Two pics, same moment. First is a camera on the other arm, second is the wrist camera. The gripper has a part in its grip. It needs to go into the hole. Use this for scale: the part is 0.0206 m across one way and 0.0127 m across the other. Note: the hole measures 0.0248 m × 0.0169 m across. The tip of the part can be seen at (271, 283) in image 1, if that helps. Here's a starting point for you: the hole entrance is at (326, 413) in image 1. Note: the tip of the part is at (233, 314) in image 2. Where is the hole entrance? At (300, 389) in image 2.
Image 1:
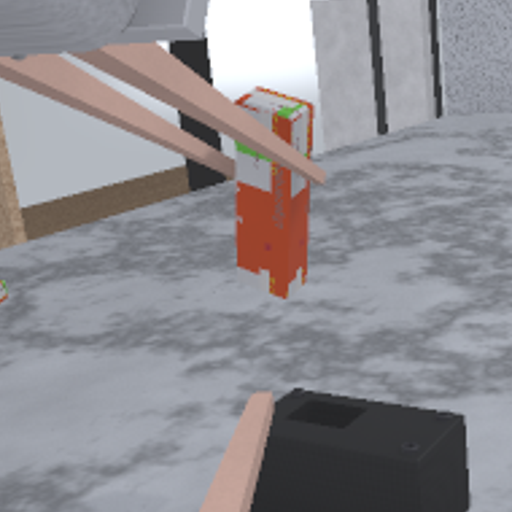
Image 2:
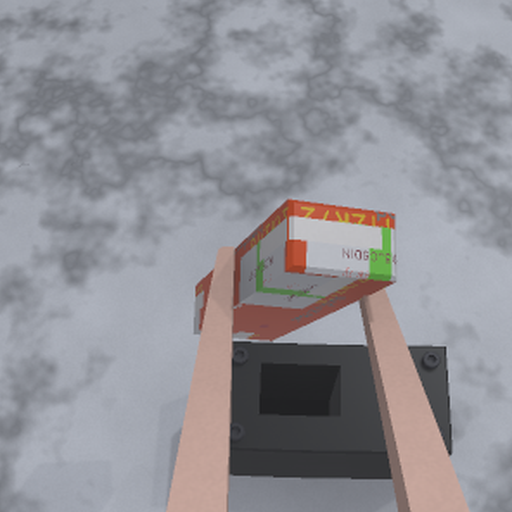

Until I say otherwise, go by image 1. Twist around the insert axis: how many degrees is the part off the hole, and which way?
3°, counterclockwise
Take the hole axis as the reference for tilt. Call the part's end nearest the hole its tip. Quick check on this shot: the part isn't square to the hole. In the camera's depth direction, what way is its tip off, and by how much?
Away from the camera, 21°
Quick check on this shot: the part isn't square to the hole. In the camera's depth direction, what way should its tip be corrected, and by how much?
Toward the camera, 21°
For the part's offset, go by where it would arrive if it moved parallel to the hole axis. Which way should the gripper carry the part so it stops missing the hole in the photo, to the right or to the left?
It should carry it to the right.
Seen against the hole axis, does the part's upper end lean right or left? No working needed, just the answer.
Right
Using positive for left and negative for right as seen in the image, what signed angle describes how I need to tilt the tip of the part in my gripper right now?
-7°
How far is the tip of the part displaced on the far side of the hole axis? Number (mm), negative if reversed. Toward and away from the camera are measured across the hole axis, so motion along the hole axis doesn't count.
15.3
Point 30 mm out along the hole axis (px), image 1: (317, 334)
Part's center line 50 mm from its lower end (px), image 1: (273, 158)
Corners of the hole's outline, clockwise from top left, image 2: (261, 362), (340, 365), (340, 416), (258, 414)
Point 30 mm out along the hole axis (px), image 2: (307, 354)
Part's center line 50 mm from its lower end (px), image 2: (303, 267)
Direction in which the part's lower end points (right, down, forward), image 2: [-0.29, 0.36, 0.89]
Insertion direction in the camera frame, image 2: [0.00, 0.58, 0.81]
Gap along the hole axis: 45.7 mm
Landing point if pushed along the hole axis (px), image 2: (235, 374)
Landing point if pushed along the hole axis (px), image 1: (286, 401)
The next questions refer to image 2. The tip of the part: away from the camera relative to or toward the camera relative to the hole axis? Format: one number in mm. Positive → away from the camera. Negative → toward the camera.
3.6
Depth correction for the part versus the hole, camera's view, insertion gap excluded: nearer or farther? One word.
nearer
